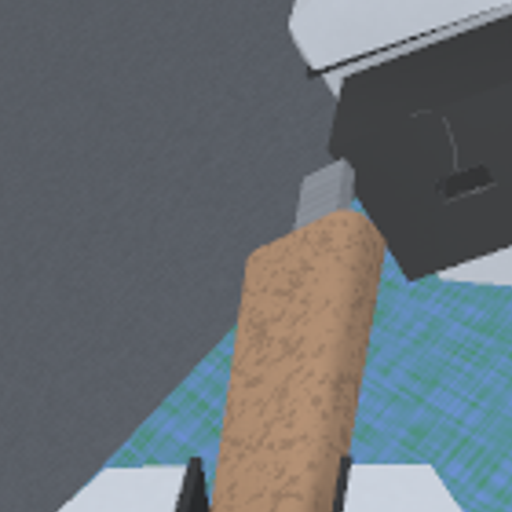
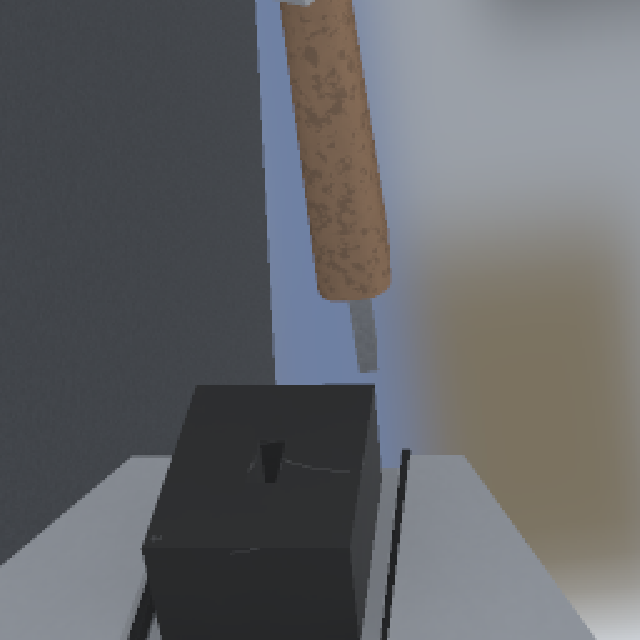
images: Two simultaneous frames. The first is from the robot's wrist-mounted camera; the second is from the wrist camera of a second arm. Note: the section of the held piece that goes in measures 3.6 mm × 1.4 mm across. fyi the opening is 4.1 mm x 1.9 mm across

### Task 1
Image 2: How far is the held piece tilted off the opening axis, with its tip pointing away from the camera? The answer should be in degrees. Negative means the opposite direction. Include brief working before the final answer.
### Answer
If it were straight, the held piece would be seen about 50° from end-on
It's seen about 51° from end-on
Its tail end leans 51 - 50 = 1° away from the camera, so its tip points toward the camera
Answer: -1

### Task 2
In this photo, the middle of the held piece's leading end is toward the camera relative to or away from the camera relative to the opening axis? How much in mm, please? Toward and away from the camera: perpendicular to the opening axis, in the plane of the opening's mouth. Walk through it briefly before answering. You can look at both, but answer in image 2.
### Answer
Image 2: tip at x=368, y=357, opening at x=267, y=459
Image 1: tip at x=329, y=173, opening at x=463, y=183
Let g be the gap along the axis, d the offset away from image 2's camera, and s the offset to the right in image 2
s ≈ 7.9 mm
In image 2 it looks 5.9 mm out along the axis: 0.73 g + 0.69 d - 0.04 s = 5.9
In image 1 it looks -9.6 mm across the axis (right is positive): -0.74 d - 0.67 s = -9.6
Solving: g = 3.0 mm, d = 5.8 mm
Answer: away, 5.8 mm

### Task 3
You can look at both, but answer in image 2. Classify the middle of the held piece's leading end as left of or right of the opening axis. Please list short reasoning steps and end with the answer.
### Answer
Tip at x=368, y=357, opening at x=267, y=459
Gap along the axis ≈ 3.0 mm
Pushed straight in, it lands at x=371, y=388
Its miss has a component of 110.9 px right
Scale that way ≈ 14.0 px/mm
Offset = 110.9 / 14.0 = 7.9 mm
Answer: right

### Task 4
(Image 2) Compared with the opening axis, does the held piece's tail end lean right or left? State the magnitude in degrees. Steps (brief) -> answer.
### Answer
Tip at x=368, y=357
20 mm back along its center line: x=334, y=121
If it were straight, that would be at x=349, y=121
The difference has a component of 14.9 px left
At about 15.27 px/mm, that's 14.9 / 15.27 = 1.0 mm
Its tail end leans asin(1.0 / 20) = 3° that way, so its tip points right
Answer: left, 3°

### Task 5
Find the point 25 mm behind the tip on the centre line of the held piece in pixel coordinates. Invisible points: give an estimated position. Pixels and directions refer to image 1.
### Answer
x=287, y=433

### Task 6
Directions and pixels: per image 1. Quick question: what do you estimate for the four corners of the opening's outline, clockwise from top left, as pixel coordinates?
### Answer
x=433, y=183, x=483, y=165, x=493, y=184, x=444, y=201

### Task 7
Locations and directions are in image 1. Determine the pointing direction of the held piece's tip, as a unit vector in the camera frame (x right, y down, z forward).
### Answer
[-0.02, -0.54, 0.84]

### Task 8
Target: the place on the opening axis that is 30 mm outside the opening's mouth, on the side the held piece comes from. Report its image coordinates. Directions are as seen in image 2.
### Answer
x=213, y=79

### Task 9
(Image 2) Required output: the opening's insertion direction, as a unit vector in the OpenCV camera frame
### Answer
[0.00, 0.87, 0.50]

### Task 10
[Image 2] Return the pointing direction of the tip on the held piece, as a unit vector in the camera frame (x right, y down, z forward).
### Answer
[0.05, 0.87, 0.49]

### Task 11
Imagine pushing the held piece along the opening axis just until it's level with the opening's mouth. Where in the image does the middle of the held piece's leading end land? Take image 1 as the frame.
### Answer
x=334, y=149

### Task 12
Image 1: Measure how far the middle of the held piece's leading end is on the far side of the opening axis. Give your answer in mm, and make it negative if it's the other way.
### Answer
-1.4

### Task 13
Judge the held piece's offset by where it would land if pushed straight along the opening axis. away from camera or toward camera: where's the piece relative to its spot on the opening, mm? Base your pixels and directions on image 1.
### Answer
toward camera, 1.4 mm
